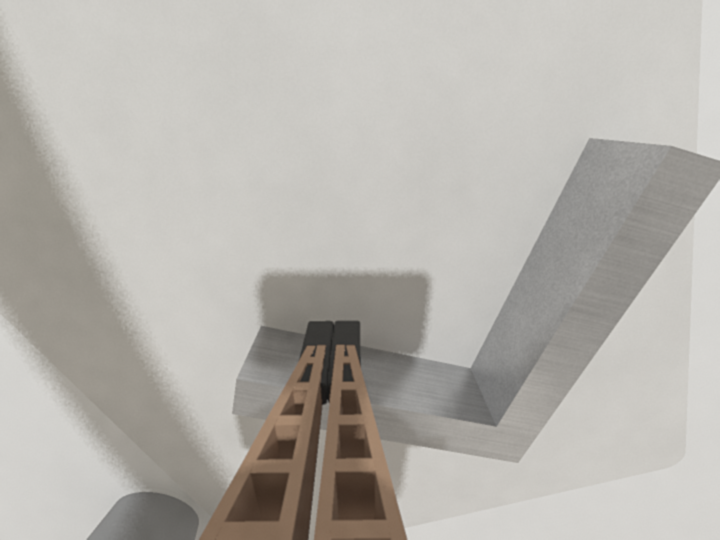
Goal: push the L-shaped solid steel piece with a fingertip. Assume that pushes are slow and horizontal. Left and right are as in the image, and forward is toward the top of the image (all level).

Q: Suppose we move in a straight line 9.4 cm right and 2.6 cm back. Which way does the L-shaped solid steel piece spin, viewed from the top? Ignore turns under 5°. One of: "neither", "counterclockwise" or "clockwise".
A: neither

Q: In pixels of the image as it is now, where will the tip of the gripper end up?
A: [564, 380]

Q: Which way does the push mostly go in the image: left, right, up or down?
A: right
